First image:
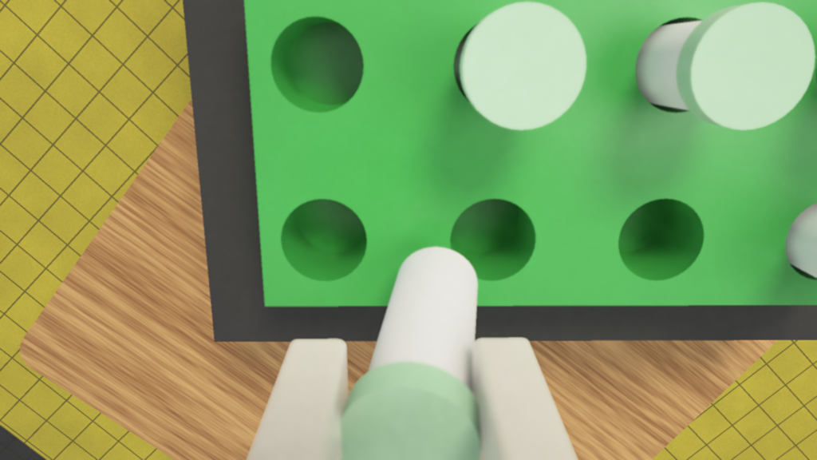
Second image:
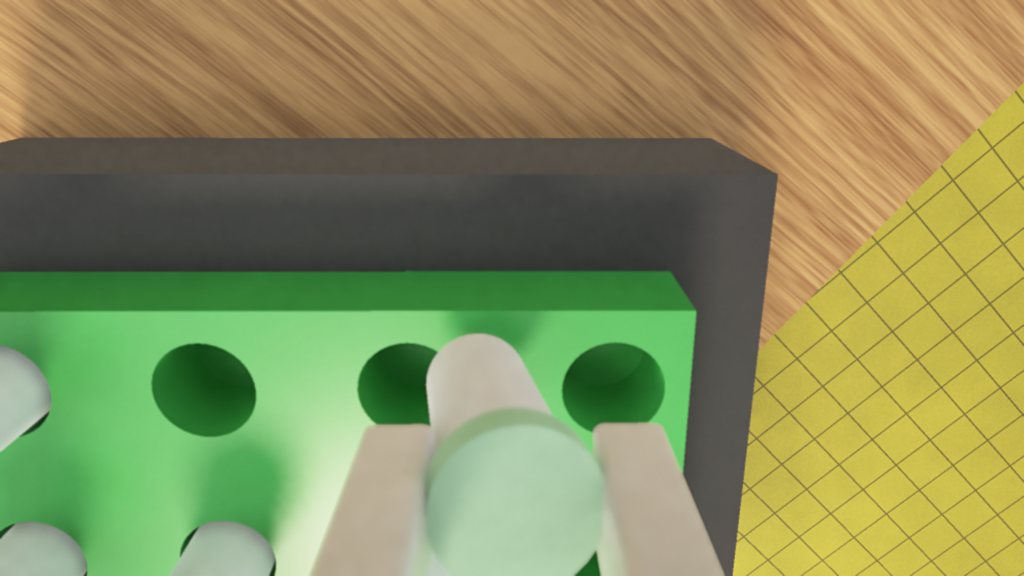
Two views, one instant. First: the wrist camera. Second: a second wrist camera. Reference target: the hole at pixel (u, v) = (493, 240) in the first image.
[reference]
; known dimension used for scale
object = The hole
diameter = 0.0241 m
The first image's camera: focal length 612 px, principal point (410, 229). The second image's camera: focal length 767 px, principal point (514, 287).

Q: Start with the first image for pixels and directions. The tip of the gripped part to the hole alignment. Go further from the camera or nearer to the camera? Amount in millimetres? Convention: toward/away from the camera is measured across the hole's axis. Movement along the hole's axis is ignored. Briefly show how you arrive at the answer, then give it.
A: The first image: leading end at (437, 281), hole at (493, 240)
The second image: leading end at (476, 380), hole at (409, 390)
Let g be the gap along the axis, d the offset away from the first image's camera, and s the offset to the right in the first image
s ≈ -17.7 mm
In the first image it looks 3.5 mm out along the axis: 0.32 g + 0.94 d + 0.15 s = 3.5
In the second image it looks -5.5 mm out along the axis: 0.46 g - 0.74 d + 0.49 s = -5.5
Solving: g = 11.3 mm, d = 2.7 mm
Final answer: nearer, 2.7 mm
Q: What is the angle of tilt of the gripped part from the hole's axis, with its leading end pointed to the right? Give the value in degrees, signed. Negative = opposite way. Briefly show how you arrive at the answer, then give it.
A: Leading end at (437, 281)
50 mm back along its center line: (415, 406)
If it were straight, that would be at (451, 375)
The difference has a component of 44.7 px to the left
At about 5.25 px/mm, that's 44.7 / 5.25 = 8.5 mm
Its tail end leans asin(8.5 / 50) = 10° that way, so its leading end points to the right
Final answer: 10
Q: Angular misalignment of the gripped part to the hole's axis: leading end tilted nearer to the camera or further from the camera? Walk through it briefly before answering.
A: Leading end at (437, 281)
50 mm back along its center line: (415, 406)
If it were straight, that would be at (451, 375)
The difference has a component of 22.0 px further from the camera
At about 4.74 px/mm, that's 22.0 / 4.74 = 4.6 mm
Its tail end leans asin(4.6 / 50) = 5° that way, so its leading end points nearer to the camera
Final answer: nearer
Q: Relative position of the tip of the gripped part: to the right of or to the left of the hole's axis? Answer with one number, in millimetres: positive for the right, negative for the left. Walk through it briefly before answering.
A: Leading end at (437, 281), hole at (493, 240)
Gap along the axis ≈ 11.4 mm
Pushed straight in, it lands at (435, 267)
Its miss has a component of 63.0 px to the left
Scale that way ≈ 3.55 px/mm
Offset = 63.0 / 3.55 = 17.7 mm
Final answer: -17.7
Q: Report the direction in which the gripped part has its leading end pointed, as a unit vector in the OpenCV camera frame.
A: [0.13, -0.40, 0.91]
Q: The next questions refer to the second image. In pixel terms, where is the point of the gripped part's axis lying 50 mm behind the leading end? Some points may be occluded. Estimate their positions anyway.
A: (508, 480)
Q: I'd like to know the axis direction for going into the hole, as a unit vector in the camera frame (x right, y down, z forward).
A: [-0.01, -0.32, 0.95]
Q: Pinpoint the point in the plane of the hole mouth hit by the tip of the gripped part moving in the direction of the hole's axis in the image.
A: (478, 358)
